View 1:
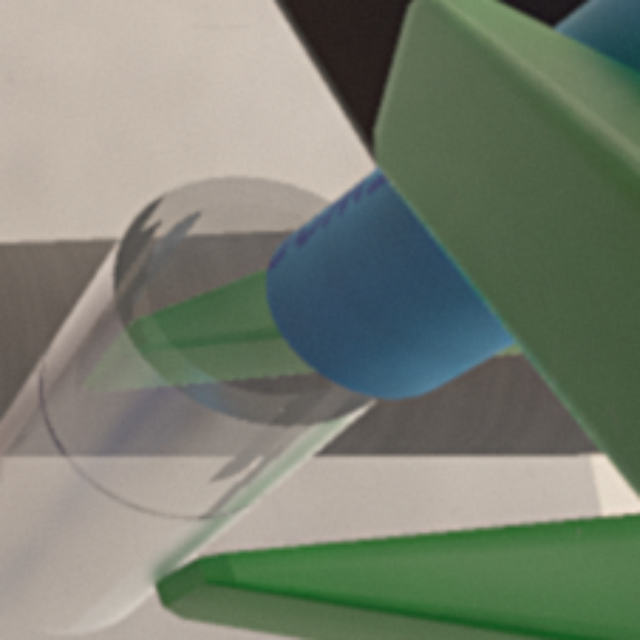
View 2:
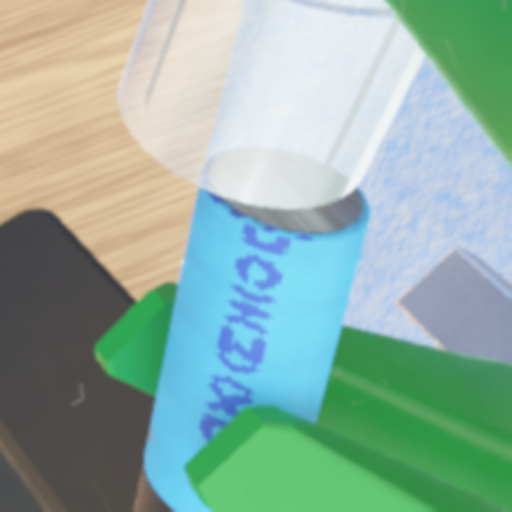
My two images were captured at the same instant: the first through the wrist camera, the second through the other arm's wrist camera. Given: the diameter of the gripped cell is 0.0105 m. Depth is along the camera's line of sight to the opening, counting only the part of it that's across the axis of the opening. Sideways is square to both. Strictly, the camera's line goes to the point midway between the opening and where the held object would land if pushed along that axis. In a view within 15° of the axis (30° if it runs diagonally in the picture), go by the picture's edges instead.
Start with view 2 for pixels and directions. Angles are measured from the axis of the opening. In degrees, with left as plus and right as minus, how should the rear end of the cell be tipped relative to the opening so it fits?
+8°
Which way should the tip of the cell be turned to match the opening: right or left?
Right
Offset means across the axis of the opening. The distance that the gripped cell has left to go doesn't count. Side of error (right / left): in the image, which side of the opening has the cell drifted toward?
Right
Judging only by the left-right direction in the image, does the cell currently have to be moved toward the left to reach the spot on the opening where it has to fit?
Yes
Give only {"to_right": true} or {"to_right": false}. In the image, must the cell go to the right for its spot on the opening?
{"to_right": false}
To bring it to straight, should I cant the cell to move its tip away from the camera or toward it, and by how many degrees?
Tip toward the camera, 6°
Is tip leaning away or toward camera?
away
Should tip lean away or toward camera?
toward
